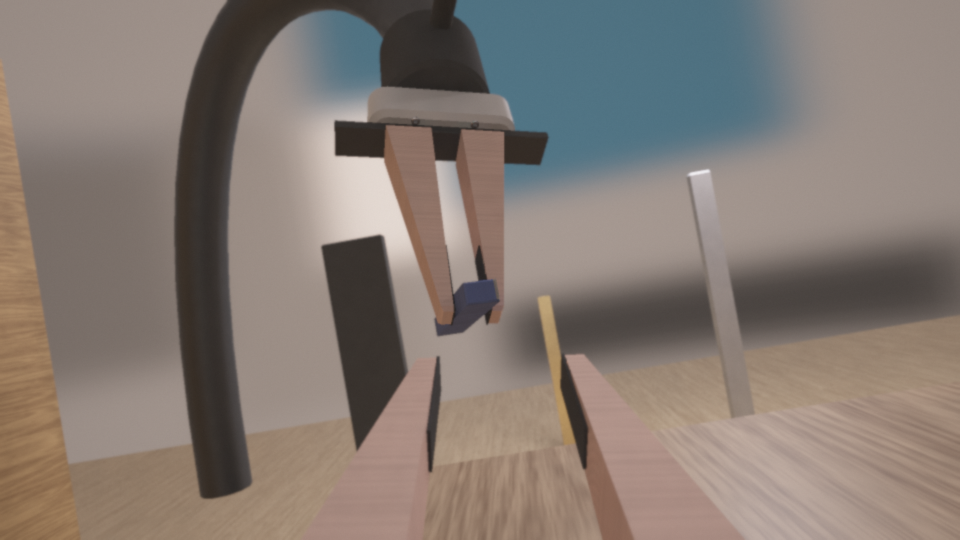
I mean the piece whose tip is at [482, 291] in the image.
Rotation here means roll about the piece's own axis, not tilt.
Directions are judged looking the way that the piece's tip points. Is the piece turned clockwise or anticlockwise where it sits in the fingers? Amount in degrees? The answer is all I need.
Clockwise, 8°
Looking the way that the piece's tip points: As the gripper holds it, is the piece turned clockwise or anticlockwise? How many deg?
Clockwise, 8°
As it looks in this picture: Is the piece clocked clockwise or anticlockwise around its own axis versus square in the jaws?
Anticlockwise
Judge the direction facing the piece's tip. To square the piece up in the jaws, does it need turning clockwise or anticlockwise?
Clockwise
